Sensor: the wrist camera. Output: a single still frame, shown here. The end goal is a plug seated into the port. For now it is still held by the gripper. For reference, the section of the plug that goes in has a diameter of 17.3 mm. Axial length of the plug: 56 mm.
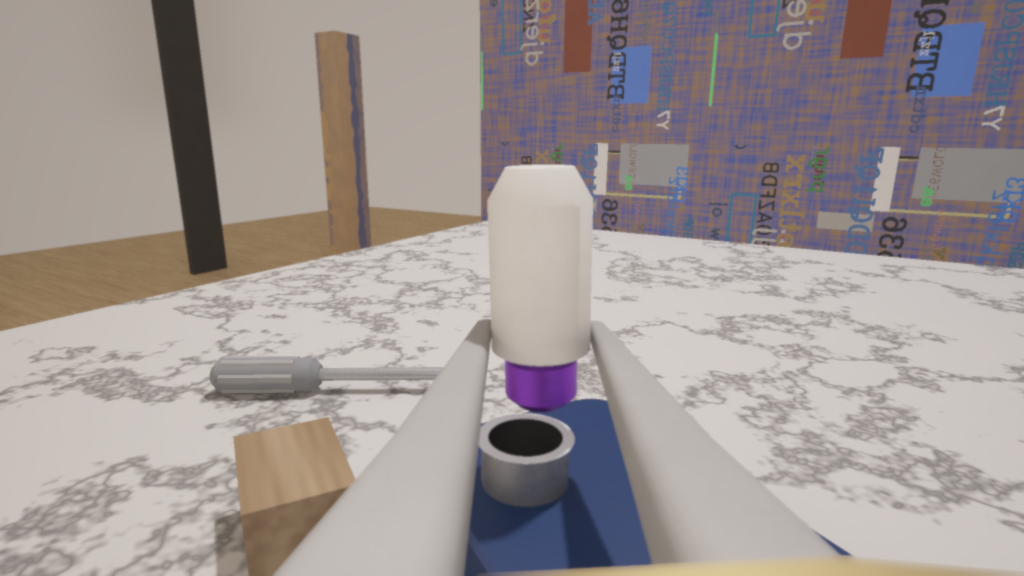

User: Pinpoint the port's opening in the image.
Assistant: (525, 436)
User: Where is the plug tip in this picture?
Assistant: (540, 400)
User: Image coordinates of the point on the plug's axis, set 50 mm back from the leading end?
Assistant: (539, 192)
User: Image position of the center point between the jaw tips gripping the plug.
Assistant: (540, 326)
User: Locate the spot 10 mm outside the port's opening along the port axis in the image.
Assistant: (526, 398)
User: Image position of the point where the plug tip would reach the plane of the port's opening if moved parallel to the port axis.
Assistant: (540, 427)
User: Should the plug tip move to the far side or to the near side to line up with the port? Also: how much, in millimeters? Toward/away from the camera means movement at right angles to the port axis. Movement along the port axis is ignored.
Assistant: Near side, 4.4 mm
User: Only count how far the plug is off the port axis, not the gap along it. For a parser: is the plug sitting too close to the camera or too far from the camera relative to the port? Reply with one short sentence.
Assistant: It is too far from the camera.
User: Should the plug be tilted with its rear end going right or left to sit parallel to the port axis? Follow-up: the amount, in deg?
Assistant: Right, 1°
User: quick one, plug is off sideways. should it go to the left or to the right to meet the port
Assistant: to the left
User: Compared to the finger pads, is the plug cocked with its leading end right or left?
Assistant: Right
